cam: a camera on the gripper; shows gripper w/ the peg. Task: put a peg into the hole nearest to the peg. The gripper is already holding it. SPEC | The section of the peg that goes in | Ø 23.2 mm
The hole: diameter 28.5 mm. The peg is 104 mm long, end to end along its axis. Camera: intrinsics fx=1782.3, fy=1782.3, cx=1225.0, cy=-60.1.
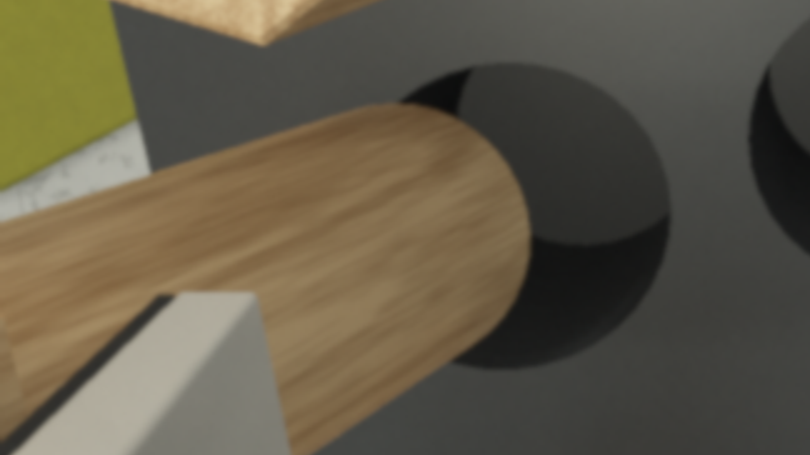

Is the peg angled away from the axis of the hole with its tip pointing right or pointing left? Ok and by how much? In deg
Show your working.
Tip at (407, 230)
50 mm back along its center line: (28, 413)
If it were straight, that would be at (211, 414)
The difference has a component of 189.6 px left
At about 18.22 px/mm, that's 189.6 / 18.22 = 10.4 mm
Its tail end leans asin(10.4 / 50) = 12° that way, so its tip points right
Answer: Right, 12°
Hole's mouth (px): (508, 217)
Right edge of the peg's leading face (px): (515, 230)
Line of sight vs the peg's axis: 27°
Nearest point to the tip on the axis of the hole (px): (501, 225)
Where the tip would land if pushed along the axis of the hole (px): (416, 221)
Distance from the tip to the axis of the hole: 7.8 mm
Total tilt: 12°
